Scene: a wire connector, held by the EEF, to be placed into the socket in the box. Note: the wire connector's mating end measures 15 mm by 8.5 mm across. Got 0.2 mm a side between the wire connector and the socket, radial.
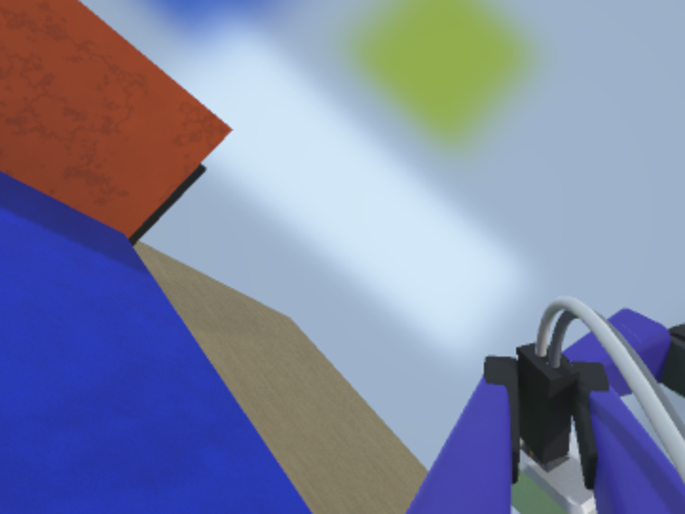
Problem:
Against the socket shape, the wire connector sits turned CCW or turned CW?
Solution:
CW
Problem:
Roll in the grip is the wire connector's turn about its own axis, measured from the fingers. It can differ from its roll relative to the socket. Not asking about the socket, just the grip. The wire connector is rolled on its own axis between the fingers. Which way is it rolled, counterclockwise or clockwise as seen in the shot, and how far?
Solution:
Counterclockwise, 30.5°
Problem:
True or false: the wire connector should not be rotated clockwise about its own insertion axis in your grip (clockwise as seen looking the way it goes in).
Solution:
False
